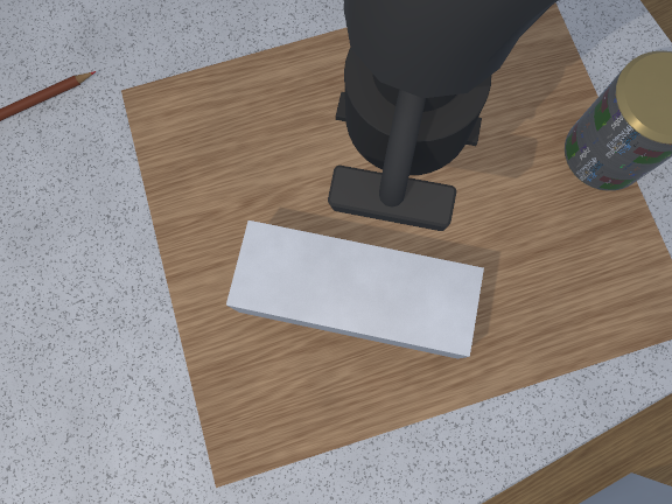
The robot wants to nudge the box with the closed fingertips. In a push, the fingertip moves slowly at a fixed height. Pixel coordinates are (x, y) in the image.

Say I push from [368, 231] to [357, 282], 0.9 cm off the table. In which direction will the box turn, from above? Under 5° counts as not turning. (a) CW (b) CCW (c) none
c
